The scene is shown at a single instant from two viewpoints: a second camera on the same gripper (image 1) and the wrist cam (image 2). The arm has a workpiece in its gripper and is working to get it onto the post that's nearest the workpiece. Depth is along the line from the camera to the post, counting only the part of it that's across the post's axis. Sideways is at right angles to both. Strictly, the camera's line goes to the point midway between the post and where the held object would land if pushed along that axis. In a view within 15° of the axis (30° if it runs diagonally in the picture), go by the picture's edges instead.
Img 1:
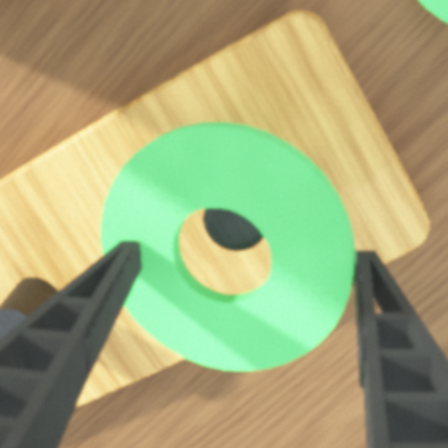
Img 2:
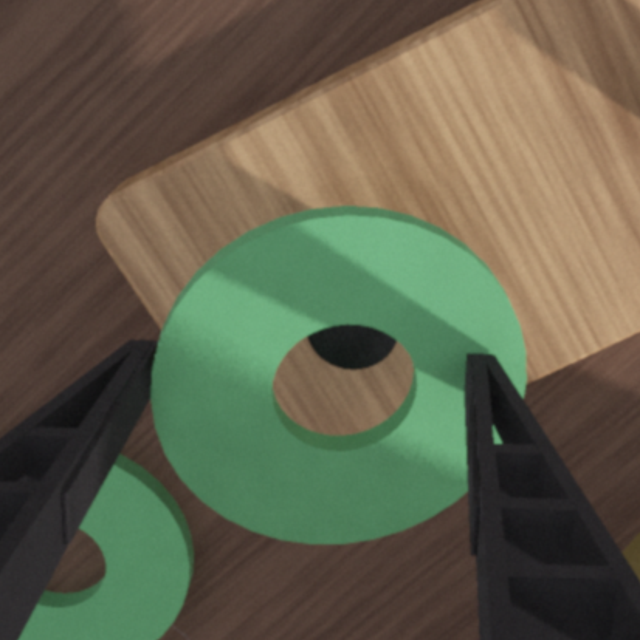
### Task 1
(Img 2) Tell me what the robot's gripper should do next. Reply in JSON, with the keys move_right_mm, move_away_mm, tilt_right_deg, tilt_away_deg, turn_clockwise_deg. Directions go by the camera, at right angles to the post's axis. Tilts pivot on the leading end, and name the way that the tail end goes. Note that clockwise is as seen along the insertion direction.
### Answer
{"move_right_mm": 0.1, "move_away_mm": 0.0, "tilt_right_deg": -9, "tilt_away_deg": 0, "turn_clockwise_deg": 0}
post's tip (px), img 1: [235, 221]
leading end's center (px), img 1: [226, 248]
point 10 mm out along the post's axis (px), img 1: [229, 238]
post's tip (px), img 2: [352, 328]
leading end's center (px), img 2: [343, 374]
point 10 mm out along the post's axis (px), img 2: [347, 357]
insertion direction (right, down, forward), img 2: [-0.05, -0.31, 0.95]
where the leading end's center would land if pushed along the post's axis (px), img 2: [352, 328]
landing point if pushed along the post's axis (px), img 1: [235, 221]
